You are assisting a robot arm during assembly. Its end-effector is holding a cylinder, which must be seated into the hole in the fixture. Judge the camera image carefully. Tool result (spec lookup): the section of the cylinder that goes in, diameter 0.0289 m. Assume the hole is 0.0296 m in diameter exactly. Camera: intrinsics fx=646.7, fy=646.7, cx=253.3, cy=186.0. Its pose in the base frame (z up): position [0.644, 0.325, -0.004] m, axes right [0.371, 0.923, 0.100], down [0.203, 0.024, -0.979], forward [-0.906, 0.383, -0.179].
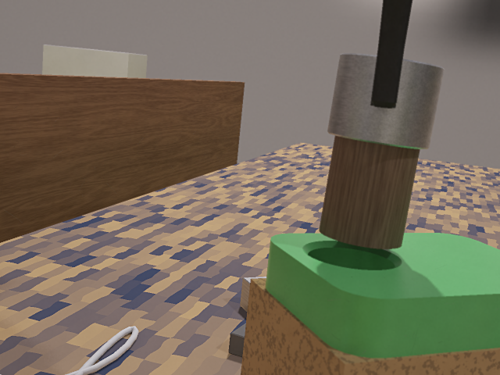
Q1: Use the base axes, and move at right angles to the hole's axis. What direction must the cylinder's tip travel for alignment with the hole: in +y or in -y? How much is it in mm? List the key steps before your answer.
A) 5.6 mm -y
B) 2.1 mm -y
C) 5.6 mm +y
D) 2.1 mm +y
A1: Move right ≈ -2.0 mm, along [0.54, 0.84, 0.00]
Move away from the camera ≈ -7.2 mm, along [-0.84, 0.54, 0.00]
y: -2.0 × 0.84 + -7.2 × 0.54 = -5.6 mm
Answer: A
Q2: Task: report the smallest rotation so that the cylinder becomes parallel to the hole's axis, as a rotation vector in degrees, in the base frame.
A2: [3, 0, 0]
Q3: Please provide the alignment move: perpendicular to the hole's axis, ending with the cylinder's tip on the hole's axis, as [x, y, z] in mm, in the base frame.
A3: [5.0, -5.6, 0.0]
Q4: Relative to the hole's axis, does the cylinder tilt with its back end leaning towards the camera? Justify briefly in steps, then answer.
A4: If it were straight, the cylinder would be seen about 76° from end-on
It's seen about 78° from end-on
Its back end leans 78 - 76 = 2° away from the camera, so its tip points towards the camera
Answer: no
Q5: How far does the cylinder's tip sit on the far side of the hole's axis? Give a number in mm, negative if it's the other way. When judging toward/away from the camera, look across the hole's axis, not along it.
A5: 7.2
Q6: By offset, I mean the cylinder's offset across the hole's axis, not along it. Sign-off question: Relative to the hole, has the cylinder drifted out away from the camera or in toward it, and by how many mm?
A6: Out away from the camera, 7.2 mm
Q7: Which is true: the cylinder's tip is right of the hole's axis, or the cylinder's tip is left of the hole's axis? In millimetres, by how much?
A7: 2.0 mm right
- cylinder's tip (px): (360, 237)
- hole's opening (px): (351, 254)
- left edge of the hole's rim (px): (308, 248)
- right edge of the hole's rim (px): (395, 260)
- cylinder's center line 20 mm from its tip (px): (370, 181)
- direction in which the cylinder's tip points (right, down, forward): [-0.15, 0.98, 0.15]
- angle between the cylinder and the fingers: 4°
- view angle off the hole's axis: 75°
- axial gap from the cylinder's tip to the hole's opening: 4.6 mm
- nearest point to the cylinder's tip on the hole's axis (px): (353, 241)
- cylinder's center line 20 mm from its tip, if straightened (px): (367, 180)
